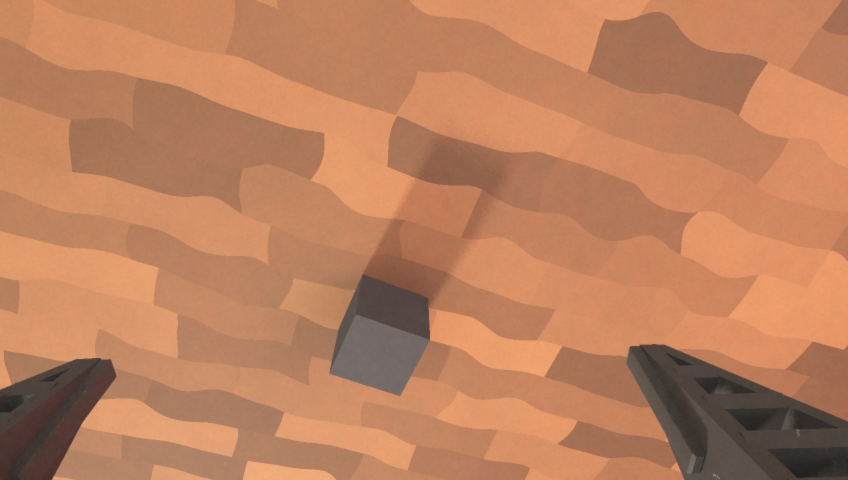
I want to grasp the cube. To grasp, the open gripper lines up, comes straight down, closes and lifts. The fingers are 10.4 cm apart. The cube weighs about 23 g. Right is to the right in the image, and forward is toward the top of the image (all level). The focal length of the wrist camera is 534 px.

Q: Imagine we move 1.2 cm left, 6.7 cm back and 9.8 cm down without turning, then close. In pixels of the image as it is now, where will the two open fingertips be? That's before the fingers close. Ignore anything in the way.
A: (243, 343) and (490, 337)

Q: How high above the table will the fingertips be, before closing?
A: 0.6 cm

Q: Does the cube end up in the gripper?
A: Yes

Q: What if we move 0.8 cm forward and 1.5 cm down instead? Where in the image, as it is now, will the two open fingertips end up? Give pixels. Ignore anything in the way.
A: (139, 293) and (608, 282)

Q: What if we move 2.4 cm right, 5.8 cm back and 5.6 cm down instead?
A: (308, 395) and (609, 388)

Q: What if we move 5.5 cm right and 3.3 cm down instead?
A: (391, 281) and (788, 271)

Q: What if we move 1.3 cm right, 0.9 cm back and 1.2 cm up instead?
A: (166, 448) and (712, 433)

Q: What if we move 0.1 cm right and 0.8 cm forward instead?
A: (109, 333) and (638, 320)

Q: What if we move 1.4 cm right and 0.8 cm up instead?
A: (169, 394) and (717, 380)

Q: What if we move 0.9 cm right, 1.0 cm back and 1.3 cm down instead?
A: (190, 363) and (636, 352)
